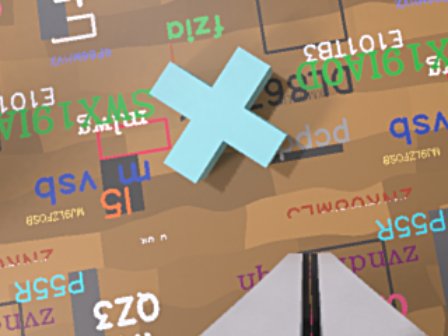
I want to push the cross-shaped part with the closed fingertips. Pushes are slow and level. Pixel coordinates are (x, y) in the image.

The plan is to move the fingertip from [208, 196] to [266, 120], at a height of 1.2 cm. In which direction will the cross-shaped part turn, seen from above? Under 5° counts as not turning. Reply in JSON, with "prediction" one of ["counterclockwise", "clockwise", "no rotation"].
{"prediction": "counterclockwise"}
